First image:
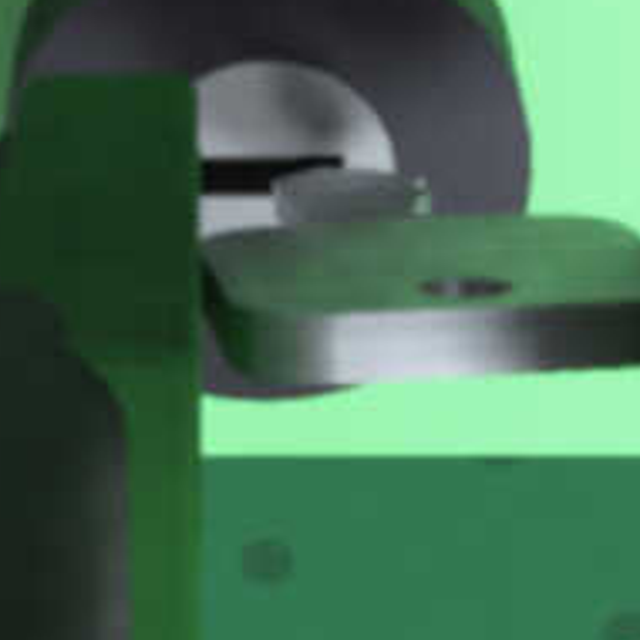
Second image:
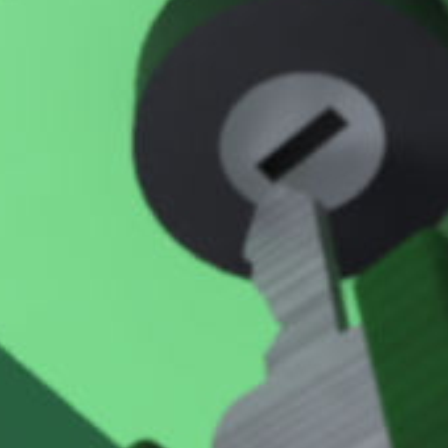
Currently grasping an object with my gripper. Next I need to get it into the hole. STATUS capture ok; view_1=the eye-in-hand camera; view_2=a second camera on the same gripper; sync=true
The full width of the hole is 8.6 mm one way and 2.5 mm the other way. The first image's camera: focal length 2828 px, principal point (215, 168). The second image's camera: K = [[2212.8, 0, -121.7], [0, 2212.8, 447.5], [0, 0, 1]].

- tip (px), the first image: (339, 185)
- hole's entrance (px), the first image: (266, 176)
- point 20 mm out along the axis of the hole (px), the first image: (274, 366)
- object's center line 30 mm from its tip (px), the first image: (446, 300)
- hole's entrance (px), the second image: (301, 144)
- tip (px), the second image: (276, 197)
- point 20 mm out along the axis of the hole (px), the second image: (308, 272)
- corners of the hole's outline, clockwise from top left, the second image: (253, 165), (330, 105), (350, 124), (273, 183)
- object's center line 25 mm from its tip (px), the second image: (321, 434)
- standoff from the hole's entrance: 3.1 mm
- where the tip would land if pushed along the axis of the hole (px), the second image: (276, 179)
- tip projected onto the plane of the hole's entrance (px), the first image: (336, 158)

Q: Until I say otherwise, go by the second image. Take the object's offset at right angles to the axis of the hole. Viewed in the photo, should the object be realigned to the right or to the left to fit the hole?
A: Right

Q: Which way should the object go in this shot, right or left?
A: It should go right.

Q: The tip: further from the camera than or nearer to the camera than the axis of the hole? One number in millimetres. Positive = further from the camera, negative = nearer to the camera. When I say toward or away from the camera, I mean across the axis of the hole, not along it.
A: 3.2

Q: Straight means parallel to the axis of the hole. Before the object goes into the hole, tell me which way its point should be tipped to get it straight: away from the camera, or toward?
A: Away

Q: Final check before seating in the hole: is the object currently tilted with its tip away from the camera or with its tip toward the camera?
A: It is tilted with its tip 18° toward the camera.

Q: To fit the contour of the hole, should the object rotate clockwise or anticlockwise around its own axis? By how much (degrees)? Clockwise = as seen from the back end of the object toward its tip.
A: 0 degrees

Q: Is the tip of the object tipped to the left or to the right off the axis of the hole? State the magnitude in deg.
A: left, 6 degrees
